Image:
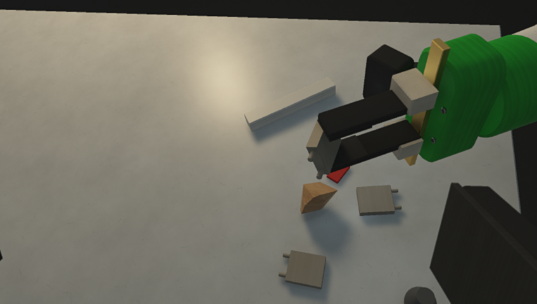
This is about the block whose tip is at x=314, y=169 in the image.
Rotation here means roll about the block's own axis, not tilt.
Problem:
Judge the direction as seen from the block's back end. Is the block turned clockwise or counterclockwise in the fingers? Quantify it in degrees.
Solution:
18 degrees clockwise
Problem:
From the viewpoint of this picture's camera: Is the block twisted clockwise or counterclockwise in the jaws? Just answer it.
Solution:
Counterclockwise
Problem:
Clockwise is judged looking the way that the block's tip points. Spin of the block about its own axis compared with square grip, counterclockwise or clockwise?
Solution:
Clockwise
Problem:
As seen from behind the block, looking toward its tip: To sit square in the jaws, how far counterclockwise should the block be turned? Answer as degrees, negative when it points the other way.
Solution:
+18
